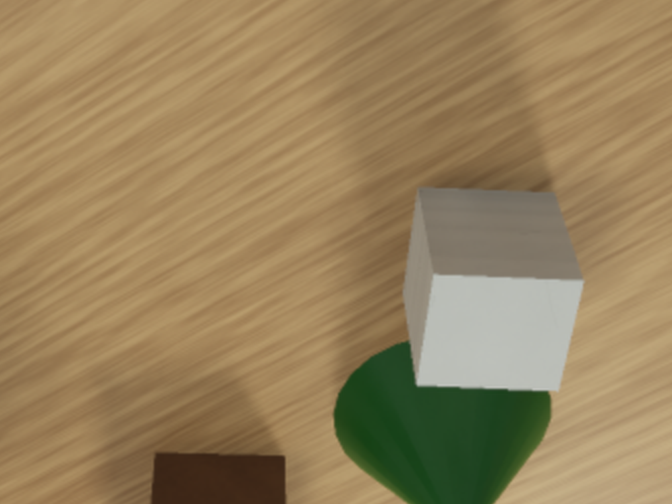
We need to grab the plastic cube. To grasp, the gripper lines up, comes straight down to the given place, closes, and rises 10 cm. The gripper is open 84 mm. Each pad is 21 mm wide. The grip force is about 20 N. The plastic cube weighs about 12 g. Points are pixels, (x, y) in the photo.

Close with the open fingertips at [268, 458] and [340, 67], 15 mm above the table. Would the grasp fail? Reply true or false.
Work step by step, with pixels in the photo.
Way in: clear.
Between the pads: nothing. They close 9 mm to the side of it.
Answer: true
